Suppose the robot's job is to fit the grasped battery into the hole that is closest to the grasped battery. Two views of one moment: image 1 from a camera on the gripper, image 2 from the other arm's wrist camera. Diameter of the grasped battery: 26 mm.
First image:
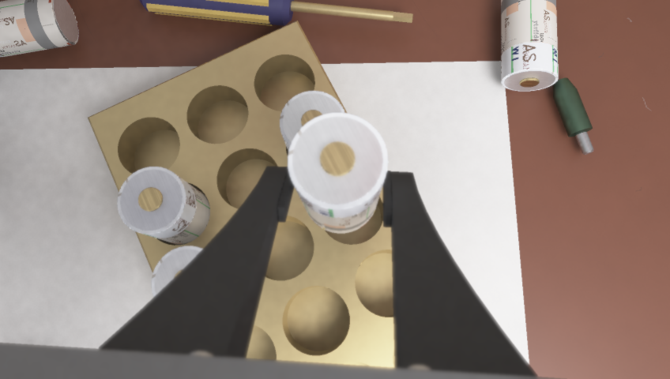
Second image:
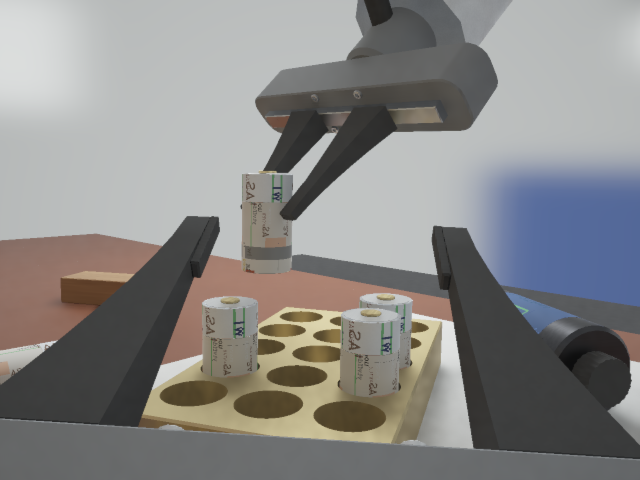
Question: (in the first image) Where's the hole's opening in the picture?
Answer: x=351, y=212
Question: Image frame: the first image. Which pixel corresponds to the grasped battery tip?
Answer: x=340, y=196
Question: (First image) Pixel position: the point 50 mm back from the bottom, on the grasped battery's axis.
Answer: x=337, y=159
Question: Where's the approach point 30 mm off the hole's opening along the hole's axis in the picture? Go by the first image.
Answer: x=352, y=199
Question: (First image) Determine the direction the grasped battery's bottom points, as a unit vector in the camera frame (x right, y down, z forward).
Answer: [0.03, 0.21, 0.98]
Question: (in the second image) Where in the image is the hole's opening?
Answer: x=259, y=346
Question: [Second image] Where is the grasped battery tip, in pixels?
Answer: x=266, y=269
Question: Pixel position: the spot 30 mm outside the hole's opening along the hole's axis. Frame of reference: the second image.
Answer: x=259, y=291
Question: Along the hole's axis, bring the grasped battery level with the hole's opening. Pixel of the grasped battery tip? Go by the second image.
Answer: x=266, y=347
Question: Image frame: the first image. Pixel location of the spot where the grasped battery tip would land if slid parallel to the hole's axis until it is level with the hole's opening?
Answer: x=341, y=215
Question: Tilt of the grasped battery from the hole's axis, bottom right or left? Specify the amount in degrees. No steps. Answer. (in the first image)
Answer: right, 1°
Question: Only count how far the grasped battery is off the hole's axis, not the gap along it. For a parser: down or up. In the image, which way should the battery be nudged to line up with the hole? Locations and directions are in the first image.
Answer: up
